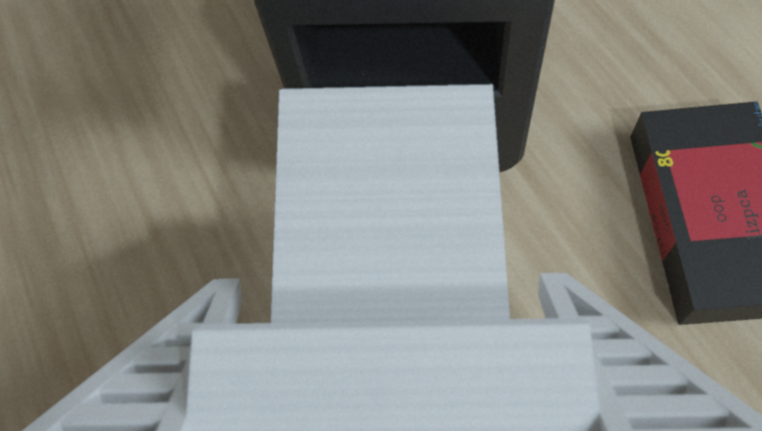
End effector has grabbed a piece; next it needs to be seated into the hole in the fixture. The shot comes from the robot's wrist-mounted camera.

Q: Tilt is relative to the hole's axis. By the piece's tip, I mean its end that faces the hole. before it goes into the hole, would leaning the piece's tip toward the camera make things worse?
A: yes
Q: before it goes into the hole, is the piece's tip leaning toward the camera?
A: yes
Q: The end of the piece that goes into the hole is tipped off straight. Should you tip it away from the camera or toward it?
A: away
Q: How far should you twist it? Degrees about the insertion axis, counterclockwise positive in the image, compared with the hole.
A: +4
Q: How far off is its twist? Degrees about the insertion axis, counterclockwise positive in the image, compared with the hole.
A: -4
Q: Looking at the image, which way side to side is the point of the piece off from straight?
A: Left
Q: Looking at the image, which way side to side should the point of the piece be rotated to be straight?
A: Right
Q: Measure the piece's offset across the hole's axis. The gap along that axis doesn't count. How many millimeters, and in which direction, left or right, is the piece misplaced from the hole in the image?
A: 2 mm, left
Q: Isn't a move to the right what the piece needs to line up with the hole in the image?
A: Yes
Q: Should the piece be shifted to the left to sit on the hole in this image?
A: No
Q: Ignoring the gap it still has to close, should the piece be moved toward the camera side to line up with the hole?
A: No
